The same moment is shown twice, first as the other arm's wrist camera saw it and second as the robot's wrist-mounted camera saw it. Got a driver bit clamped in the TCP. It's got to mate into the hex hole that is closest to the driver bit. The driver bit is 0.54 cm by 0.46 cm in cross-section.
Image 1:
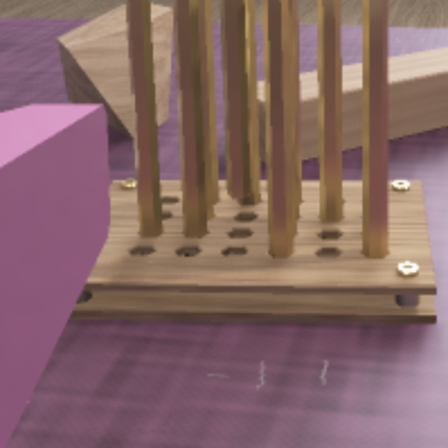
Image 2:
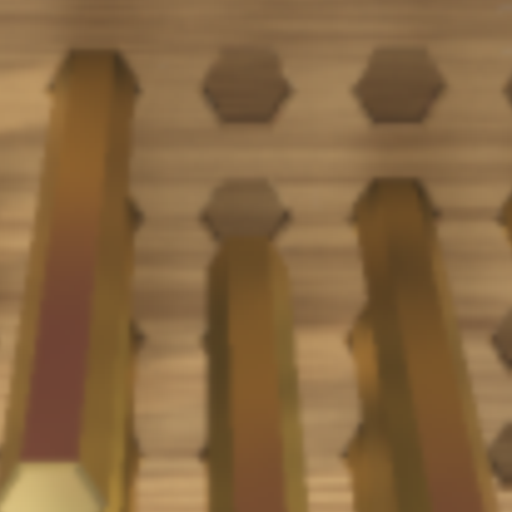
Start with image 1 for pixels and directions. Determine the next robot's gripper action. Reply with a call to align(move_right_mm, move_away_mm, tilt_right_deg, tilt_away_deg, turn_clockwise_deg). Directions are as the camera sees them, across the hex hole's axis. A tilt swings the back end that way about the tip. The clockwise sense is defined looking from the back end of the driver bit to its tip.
align(0.0, 0.1, 0, 0, 0)
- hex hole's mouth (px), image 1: (240, 232)
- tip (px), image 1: (239, 195)
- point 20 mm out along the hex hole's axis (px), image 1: (237, 148)
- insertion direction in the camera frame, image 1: [0.01, 0.97, 0.24]
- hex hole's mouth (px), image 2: (245, 217)
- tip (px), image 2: (247, 267)
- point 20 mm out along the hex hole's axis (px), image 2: (251, 340)
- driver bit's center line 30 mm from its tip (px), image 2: (257, 485)
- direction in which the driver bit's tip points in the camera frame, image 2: [0.00, -0.45, 0.89]
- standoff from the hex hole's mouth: 9.0 mm
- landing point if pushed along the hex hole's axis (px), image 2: (244, 215)
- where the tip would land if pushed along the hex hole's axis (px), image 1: (240, 233)
